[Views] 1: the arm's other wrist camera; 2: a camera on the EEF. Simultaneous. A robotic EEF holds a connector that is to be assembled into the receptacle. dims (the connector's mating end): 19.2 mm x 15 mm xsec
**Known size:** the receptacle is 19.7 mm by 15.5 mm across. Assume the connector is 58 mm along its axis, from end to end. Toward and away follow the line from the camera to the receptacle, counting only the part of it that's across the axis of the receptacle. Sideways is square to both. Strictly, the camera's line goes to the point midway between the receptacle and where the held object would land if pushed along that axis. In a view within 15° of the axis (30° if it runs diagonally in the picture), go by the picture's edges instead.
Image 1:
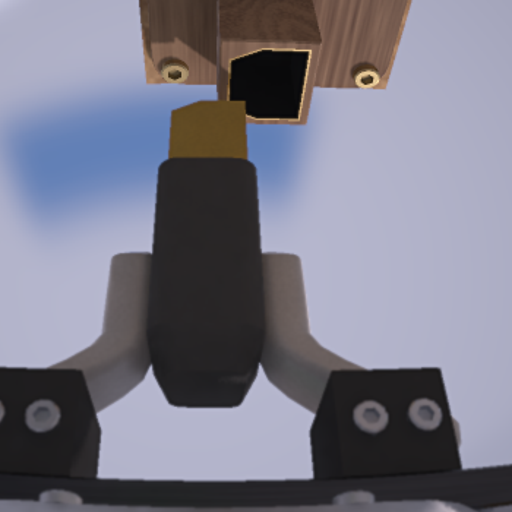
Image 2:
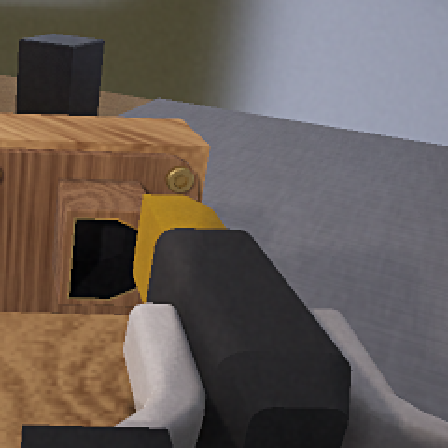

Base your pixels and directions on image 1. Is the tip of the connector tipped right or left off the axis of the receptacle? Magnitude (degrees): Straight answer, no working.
0°

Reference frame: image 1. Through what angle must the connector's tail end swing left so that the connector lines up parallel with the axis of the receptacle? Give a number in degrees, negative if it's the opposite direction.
0

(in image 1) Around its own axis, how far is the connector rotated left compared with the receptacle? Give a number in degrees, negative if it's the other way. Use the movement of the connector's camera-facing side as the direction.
0

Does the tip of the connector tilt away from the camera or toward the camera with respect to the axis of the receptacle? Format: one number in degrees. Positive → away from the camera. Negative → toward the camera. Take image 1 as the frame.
4

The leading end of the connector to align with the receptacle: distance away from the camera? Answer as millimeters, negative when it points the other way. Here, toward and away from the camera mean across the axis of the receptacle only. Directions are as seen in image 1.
-8

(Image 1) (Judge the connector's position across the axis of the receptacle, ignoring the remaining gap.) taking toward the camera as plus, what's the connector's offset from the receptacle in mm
-8 mm
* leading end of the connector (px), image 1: (207, 133)
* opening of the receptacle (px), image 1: (266, 85)
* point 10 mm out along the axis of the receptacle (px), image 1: (270, 119)
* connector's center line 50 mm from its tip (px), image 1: (205, 346)
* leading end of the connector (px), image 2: (172, 235)
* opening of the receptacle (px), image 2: (106, 260)
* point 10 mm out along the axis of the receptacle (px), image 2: (114, 282)
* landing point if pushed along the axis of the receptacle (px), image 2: (165, 224)
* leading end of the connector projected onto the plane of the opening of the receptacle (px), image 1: (207, 115)

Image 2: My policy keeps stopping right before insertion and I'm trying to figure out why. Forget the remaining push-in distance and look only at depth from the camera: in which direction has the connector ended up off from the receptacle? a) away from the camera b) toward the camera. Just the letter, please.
b
